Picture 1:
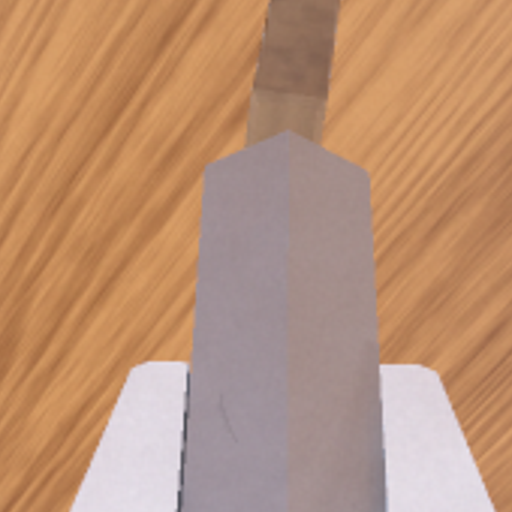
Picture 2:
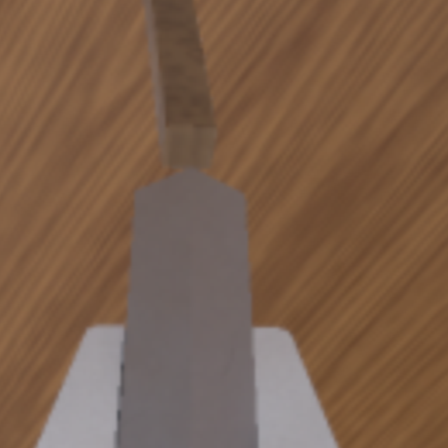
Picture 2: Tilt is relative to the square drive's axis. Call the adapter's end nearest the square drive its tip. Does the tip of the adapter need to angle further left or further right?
Further left
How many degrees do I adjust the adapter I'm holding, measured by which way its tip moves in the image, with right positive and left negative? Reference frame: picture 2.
-5°
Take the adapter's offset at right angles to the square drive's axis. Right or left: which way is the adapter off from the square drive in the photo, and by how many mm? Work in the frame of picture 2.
Left, 1.2 mm
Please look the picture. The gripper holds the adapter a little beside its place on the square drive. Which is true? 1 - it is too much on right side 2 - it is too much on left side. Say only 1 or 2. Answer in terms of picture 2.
2
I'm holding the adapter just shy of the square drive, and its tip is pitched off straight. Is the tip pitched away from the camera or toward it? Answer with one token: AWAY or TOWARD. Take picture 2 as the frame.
AWAY
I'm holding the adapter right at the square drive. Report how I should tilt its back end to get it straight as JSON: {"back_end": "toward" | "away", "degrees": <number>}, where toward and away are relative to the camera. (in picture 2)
{"back_end": "away", "degrees": 2}
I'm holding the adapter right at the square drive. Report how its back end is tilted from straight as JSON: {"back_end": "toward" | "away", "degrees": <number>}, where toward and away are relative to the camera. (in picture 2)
{"back_end": "toward", "degrees": 2}
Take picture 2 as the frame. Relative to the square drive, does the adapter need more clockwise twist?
Yes.
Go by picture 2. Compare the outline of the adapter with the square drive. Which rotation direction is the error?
Counterclockwise
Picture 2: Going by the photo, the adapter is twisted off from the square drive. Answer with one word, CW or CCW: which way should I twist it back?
CW
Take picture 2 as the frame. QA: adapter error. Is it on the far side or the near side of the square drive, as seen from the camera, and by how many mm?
Far side, 0.8 mm
